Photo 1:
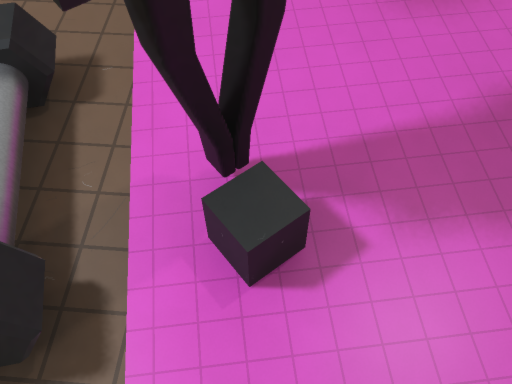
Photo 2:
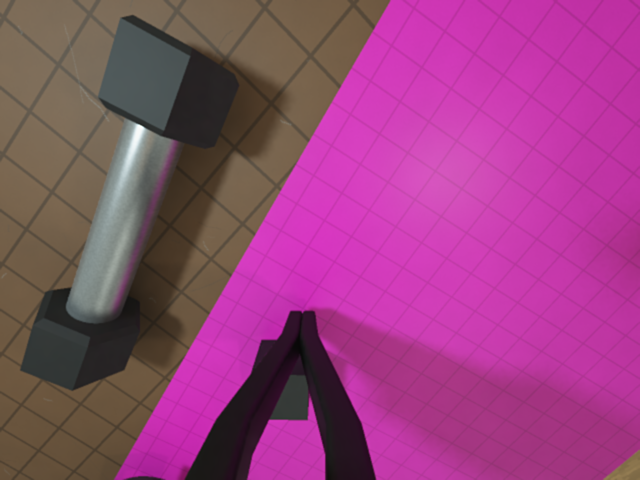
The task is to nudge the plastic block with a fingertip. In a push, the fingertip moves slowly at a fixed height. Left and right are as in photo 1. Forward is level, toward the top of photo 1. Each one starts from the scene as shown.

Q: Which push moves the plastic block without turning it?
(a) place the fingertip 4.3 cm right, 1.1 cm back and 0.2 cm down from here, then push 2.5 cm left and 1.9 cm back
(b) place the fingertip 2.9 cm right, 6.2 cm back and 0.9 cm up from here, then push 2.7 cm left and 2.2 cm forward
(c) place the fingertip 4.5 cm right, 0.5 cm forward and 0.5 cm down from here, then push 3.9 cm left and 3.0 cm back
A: (a)

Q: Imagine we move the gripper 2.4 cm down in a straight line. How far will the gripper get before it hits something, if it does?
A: About 1.4 cm

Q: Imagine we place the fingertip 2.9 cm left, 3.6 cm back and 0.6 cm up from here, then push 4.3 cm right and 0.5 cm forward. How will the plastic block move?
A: It slides, and turns clockwise by about 25° (seen from above).

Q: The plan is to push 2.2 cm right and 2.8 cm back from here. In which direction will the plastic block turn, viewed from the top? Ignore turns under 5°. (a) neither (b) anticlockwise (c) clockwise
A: c

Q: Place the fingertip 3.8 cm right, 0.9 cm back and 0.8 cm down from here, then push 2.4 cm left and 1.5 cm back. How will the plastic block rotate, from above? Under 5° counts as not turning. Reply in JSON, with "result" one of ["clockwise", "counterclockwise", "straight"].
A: {"result": "counterclockwise"}

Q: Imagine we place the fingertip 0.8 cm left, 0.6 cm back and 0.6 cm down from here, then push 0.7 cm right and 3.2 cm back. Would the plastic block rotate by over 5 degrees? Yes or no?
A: Yes

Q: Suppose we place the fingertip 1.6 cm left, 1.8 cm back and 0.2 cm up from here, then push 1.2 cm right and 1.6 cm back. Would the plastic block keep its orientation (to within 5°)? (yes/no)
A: no

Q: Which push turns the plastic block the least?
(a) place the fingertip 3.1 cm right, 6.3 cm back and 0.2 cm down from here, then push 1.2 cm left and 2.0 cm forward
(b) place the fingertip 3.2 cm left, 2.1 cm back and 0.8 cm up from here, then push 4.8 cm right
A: (a)

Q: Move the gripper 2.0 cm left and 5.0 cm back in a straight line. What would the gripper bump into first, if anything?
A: The plastic block
